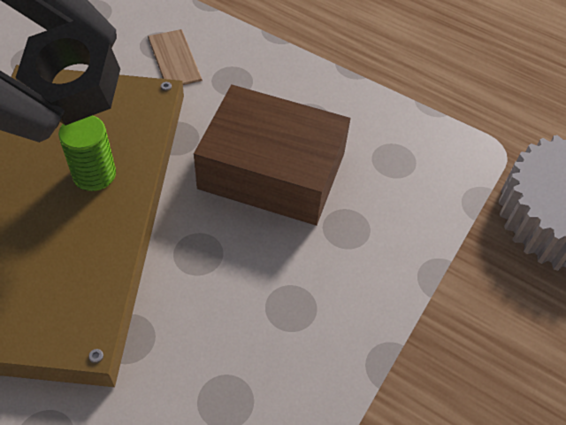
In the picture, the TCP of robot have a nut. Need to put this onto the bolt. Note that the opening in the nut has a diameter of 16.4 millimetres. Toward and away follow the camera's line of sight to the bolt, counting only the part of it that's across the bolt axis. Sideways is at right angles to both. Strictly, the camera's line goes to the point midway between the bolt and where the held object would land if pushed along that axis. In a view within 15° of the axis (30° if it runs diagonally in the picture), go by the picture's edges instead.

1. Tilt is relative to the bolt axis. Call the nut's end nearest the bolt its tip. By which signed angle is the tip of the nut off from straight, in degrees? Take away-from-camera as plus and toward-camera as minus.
+10°
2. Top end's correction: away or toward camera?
away
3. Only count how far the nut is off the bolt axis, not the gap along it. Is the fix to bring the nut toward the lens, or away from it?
Toward the lens, 2.9 mm.
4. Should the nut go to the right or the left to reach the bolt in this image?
The left
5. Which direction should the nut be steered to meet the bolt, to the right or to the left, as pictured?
It should be steered to the left.
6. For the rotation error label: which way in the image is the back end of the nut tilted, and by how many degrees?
Left, 8°
